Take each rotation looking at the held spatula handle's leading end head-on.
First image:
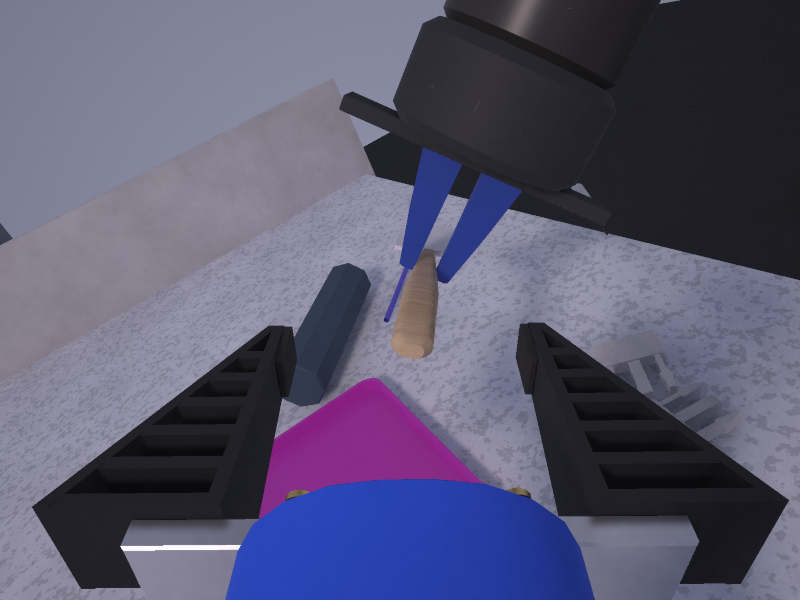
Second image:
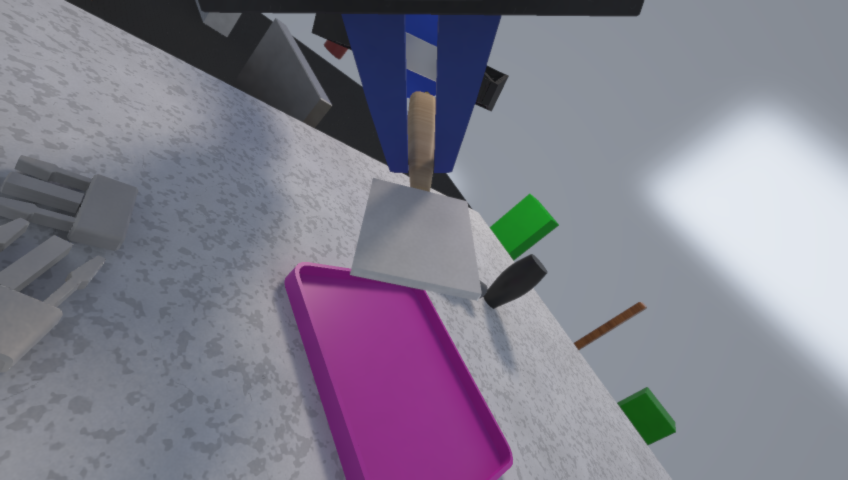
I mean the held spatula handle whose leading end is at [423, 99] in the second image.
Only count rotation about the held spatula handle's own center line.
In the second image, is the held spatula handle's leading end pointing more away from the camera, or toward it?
Away

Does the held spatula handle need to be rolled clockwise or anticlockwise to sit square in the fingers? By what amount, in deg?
Clockwise, 16 degrees
